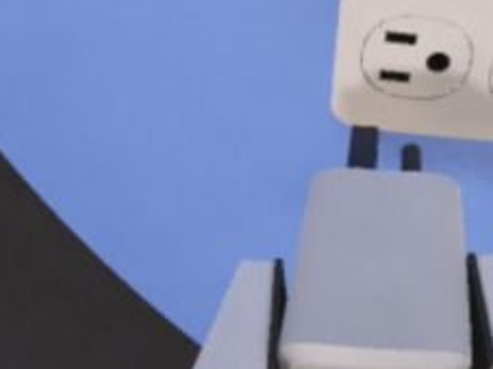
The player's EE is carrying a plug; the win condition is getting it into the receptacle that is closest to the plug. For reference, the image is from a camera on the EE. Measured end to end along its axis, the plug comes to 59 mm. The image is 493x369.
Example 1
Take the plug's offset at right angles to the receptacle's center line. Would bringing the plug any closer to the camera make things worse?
No
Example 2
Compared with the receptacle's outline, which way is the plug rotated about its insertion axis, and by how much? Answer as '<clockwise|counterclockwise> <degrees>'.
counterclockwise 4
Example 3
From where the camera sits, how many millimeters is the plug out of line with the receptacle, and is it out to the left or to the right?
7 mm, to the left
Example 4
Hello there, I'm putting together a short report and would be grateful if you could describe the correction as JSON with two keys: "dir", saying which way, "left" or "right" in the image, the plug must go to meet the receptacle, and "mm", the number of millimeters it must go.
{"dir": "right", "mm": 7}
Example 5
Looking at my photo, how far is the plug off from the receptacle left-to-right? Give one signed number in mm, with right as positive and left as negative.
-7 mm
